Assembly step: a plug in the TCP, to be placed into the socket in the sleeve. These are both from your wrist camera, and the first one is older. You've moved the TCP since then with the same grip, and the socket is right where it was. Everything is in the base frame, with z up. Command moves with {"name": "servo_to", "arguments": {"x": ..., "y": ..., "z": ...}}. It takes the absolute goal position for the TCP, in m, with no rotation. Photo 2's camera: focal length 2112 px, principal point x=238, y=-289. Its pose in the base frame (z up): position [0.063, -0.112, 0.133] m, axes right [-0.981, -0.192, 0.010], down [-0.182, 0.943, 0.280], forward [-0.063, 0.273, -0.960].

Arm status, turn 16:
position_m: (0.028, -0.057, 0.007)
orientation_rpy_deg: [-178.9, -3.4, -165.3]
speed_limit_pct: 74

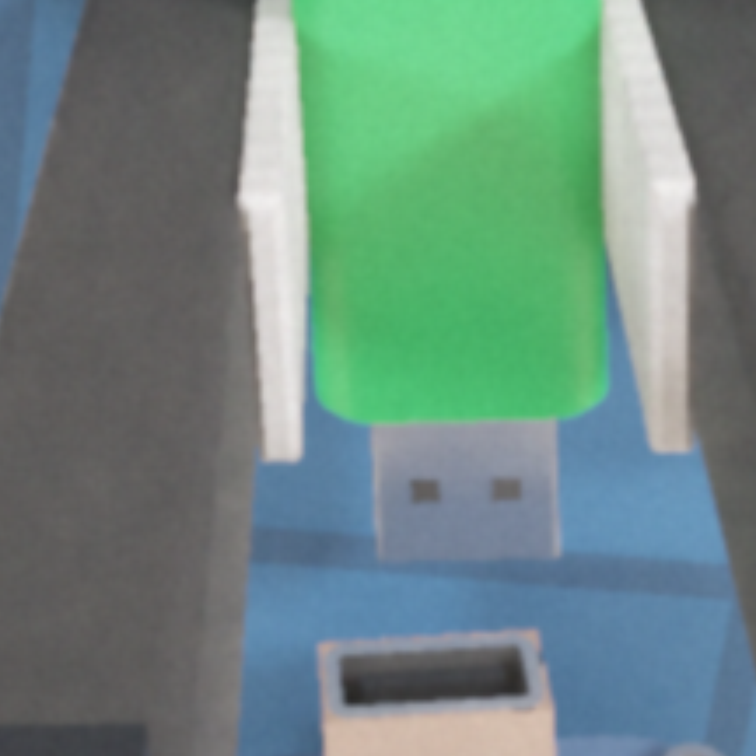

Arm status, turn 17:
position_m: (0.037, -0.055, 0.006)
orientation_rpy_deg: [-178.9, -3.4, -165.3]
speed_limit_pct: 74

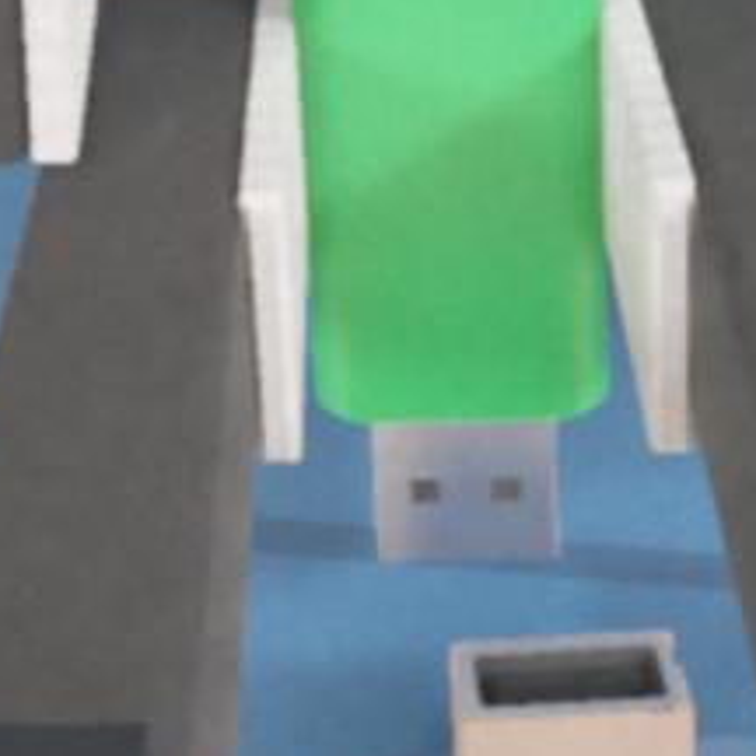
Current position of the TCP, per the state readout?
(0.037, -0.055, 0.006)
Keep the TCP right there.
{"name": "servo_to", "arguments": {"x": 0.037, "y": -0.055, "z": 0.006}}
